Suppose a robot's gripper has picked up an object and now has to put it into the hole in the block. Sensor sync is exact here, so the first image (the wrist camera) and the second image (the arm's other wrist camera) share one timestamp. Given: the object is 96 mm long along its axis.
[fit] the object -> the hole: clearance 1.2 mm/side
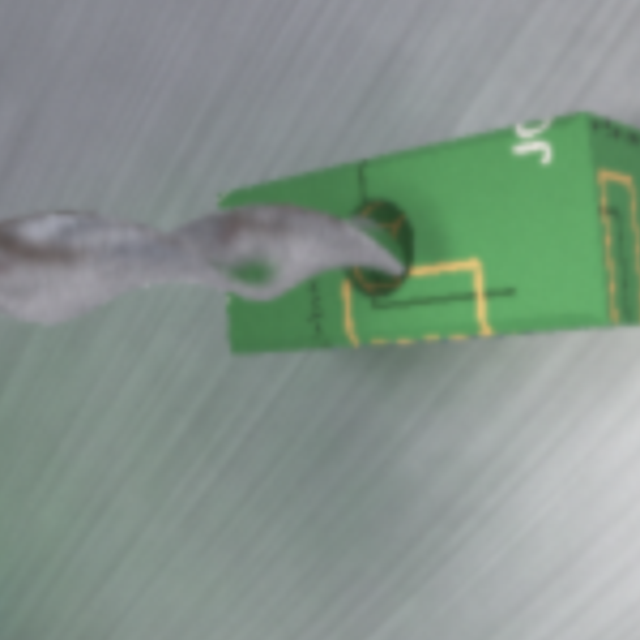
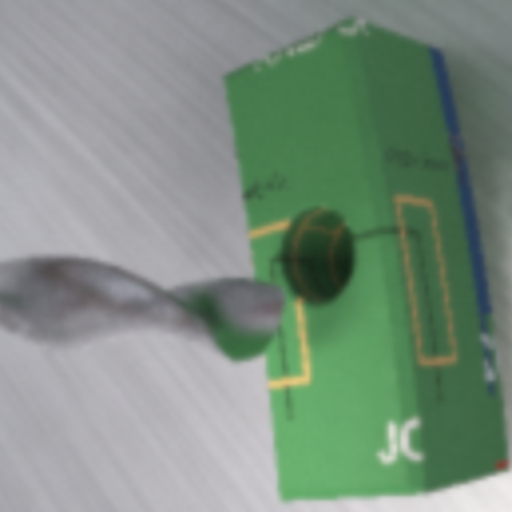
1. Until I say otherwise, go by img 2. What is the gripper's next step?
Swing the object's tail end 4.4 deg down in the image and 4.5 deg towards the camera, pivoting on its leading end. Shift the object 8.8 mm up in the image. Then push it straight in.
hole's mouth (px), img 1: (372, 248)
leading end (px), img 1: (376, 245)
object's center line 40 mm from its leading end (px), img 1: (88, 264)
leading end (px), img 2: (264, 323)
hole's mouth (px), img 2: (313, 254)
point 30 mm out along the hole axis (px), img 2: (148, 245)
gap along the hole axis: 10.6 mm
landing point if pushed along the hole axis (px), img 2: (316, 322)
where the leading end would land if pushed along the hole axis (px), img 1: (427, 248)
